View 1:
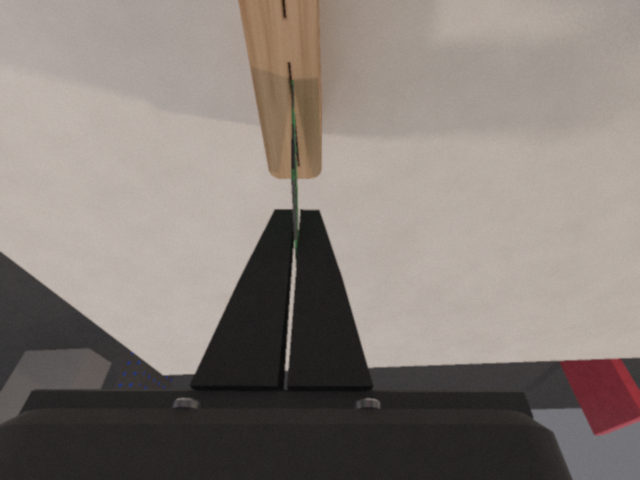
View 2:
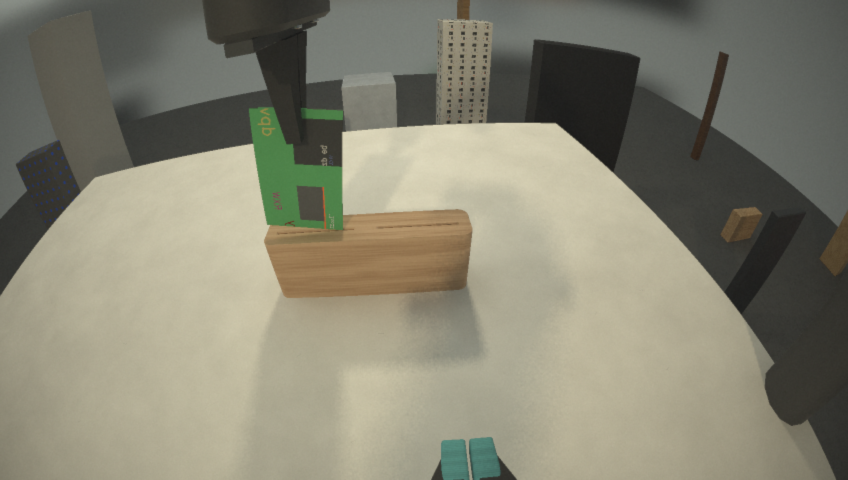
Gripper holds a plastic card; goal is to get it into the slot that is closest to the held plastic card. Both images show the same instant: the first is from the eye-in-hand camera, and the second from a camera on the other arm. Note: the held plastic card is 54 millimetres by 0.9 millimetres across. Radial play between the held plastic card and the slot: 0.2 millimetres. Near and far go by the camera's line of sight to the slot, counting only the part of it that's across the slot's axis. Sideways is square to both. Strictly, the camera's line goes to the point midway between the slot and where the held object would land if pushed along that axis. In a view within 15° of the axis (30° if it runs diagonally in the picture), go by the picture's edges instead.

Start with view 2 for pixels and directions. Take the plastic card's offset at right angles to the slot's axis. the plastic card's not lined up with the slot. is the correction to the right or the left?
to the right
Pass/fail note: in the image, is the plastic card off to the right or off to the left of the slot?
Off to the left
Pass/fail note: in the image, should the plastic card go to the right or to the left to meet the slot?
To the right
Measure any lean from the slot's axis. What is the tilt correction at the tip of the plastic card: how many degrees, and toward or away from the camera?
6.2° toward the camera
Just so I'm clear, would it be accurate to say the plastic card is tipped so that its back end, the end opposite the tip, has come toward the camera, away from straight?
Yes
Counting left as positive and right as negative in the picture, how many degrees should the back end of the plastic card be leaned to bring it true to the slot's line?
5.6°
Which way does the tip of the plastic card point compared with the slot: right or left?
Left
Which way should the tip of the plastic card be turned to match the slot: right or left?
Right
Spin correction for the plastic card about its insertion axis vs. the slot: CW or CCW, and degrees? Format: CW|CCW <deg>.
CCW 2.5
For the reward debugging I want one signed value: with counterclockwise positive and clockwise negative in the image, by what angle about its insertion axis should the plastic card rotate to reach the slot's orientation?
2.5°
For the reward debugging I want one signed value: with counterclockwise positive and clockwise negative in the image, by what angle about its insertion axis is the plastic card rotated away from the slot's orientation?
-2.5°
